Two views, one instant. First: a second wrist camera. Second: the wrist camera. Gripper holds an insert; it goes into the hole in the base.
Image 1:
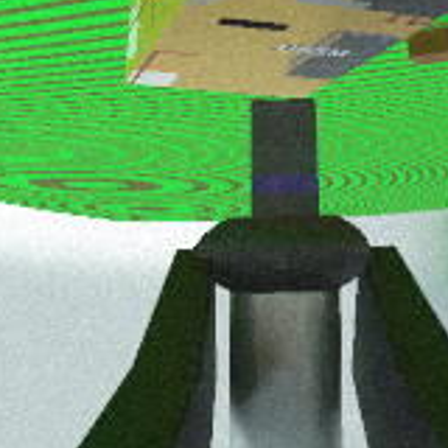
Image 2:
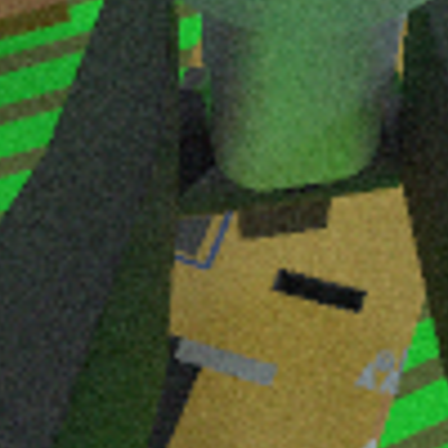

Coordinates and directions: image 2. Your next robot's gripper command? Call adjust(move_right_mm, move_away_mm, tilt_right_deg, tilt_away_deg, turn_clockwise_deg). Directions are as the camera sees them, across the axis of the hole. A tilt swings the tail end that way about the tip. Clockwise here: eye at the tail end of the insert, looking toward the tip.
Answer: adjust(5.0, -3.9, 0, 0, 27)

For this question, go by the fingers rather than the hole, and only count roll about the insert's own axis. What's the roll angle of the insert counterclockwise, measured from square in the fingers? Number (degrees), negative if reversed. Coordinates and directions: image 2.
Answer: 8

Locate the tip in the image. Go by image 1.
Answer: (283, 100)

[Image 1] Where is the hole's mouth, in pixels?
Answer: (253, 24)

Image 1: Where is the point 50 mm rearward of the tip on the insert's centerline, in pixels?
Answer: (287, 433)

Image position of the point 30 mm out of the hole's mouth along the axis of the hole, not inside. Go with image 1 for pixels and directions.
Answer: (254, 227)

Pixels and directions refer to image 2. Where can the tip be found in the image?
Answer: (282, 227)

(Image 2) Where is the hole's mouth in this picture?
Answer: (319, 291)

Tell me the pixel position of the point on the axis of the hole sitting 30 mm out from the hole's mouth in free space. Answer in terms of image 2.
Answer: (335, 195)

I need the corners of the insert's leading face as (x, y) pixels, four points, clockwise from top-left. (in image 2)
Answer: (239, 225), (321, 213), (324, 228), (242, 240)

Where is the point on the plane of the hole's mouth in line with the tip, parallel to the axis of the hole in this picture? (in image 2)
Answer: (279, 258)

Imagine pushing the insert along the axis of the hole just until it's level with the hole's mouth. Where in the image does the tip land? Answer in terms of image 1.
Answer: (282, 34)
